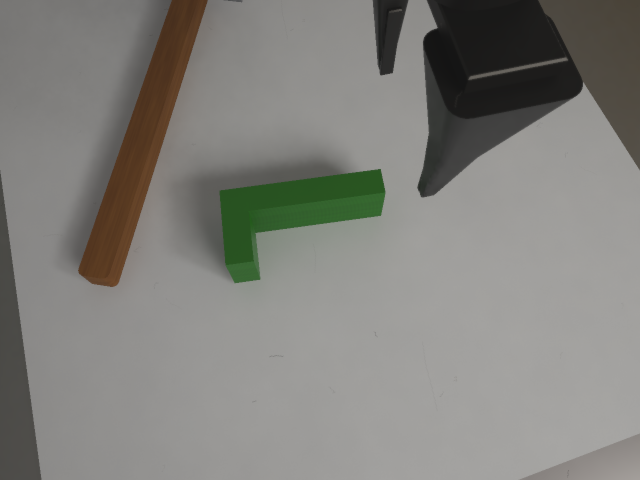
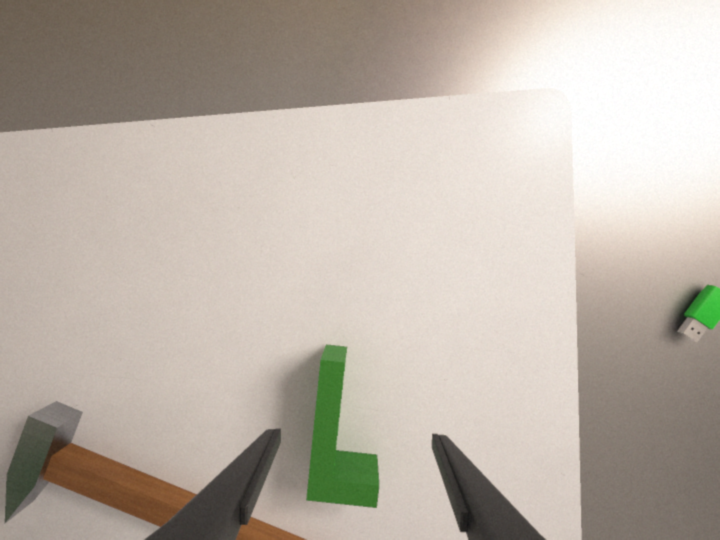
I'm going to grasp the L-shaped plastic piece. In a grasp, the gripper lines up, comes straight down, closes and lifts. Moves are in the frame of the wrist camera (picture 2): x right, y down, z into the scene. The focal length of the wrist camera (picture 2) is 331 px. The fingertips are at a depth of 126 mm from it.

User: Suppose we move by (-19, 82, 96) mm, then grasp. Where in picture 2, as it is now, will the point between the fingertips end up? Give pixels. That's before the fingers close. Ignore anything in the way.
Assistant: (329, 487)

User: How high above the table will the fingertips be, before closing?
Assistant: 18 mm

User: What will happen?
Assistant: A finger hits the L-shaped plastic piece on the way in.
